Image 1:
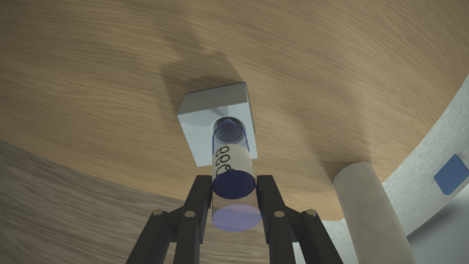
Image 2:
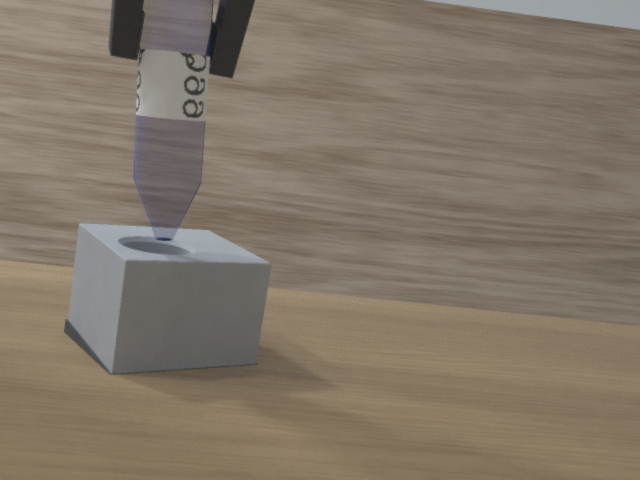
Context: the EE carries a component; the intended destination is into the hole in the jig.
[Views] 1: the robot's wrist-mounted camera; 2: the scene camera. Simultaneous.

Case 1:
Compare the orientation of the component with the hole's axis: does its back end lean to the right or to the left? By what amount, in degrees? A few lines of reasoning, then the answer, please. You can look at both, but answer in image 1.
Tip at (228, 122)
50 mm back along its center line: (231, 160)
If it were straight, that would be at (226, 160)
The difference has a component of 5.3 px to the right
At about 1.47 px/mm, that's 5.3 / 1.47 = 3.6 mm
Its back end leans asin(3.6 / 50) = 4° that way, so its tip points to the left
Answer: 4° right
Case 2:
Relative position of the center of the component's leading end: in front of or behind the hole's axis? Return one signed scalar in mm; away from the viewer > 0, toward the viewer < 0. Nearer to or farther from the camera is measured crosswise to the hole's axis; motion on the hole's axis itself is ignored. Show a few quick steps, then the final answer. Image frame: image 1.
Image 1: tip at (228, 122), hole at (228, 131)
Image 2: tip at (164, 239), hole at (157, 245)
Let g be the gap along the axis, d the offset away from image 1's camera, and s the offset to the right in image 1
s ≈ -0.4 mm
In image 1 it looks -7.7 mm out along the axis: 0.55 g + 0.83 d = -7.7
In image 2 it looks 2.8 mm out along the axis: 0.98 g + 0.21 d - 0.03 s = 2.8
Solving: g = 5.6 mm, d = -13.0 mm
Answer: -13.0
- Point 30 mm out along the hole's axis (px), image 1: (227, 151)
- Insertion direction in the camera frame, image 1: [0.00, -0.56, 0.83]
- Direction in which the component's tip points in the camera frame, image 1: [-0.07, -0.56, 0.83]
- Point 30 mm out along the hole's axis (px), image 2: (166, 175)
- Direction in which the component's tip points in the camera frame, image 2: [-0.10, 0.98, 0.19]
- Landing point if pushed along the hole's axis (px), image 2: (162, 252)
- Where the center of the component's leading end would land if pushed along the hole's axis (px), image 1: (228, 118)
